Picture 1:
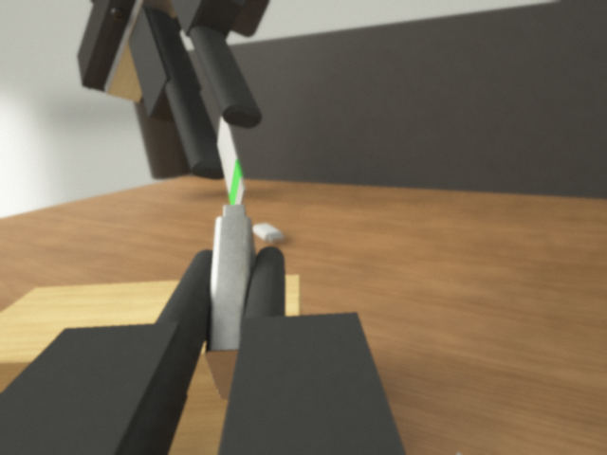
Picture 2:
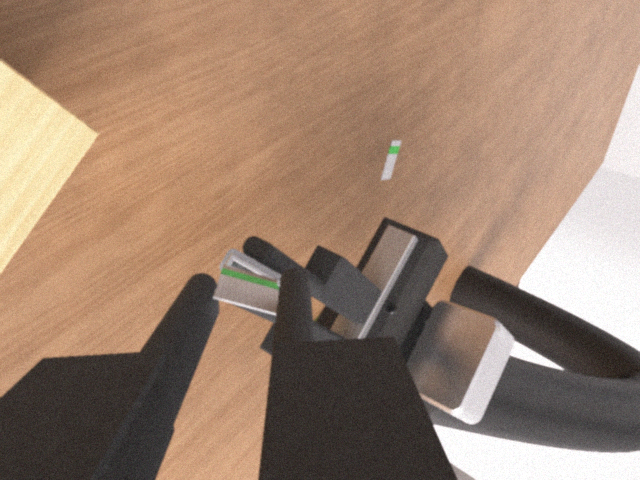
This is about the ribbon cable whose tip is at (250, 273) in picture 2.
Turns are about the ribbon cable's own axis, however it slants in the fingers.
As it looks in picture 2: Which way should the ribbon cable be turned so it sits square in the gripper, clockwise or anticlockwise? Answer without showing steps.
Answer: anticlockwise
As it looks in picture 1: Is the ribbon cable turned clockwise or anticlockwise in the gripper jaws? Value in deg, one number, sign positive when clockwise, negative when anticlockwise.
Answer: -21
